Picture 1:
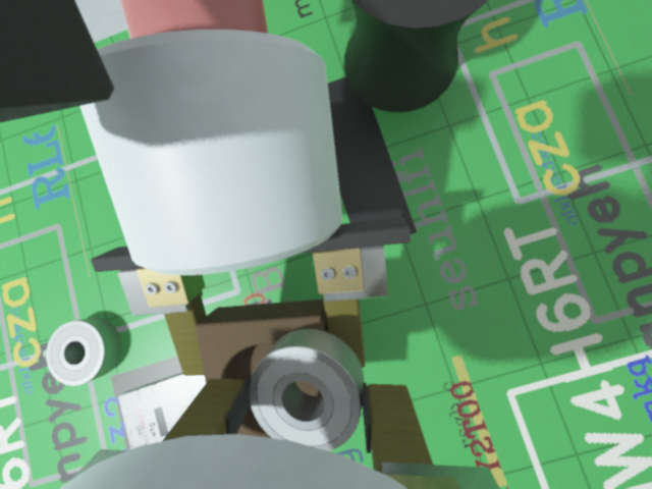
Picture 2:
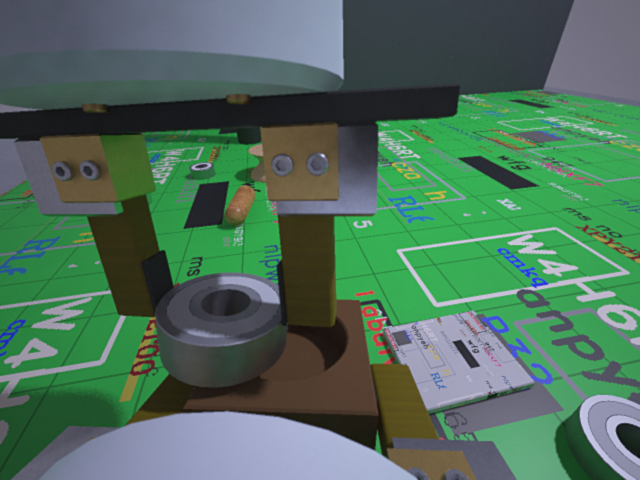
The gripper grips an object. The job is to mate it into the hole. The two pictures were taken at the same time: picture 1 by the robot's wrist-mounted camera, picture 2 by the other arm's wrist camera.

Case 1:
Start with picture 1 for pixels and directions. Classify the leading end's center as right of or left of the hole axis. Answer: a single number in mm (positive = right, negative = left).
+15

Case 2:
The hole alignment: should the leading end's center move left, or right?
left

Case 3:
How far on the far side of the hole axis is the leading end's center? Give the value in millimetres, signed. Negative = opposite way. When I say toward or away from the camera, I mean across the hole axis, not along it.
-16

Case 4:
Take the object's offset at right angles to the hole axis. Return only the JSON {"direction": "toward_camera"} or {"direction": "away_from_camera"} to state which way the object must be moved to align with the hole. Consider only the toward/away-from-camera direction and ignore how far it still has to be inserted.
{"direction": "away_from_camera"}

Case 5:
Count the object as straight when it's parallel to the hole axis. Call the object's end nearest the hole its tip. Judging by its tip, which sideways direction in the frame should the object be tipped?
Left

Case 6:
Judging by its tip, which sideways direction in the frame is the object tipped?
Right
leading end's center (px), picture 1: (312, 377)
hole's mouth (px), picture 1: (268, 391)
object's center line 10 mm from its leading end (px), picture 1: (305, 394)
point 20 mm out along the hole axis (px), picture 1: (252, 427)
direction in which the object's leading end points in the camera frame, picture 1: [0.20, -0.14, 0.97]
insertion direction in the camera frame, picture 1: [0.10, -0.15, 0.98]
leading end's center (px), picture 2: (226, 338)
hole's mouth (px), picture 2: (290, 335)
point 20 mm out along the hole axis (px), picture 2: (288, 285)
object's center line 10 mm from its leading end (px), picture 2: (226, 312)
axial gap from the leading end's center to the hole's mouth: 4 mm
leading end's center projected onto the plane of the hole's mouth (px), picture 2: (228, 348)
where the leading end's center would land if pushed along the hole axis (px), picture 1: (314, 371)

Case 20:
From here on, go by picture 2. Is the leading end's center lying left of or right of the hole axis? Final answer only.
left

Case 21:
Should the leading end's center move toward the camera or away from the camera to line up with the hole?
away
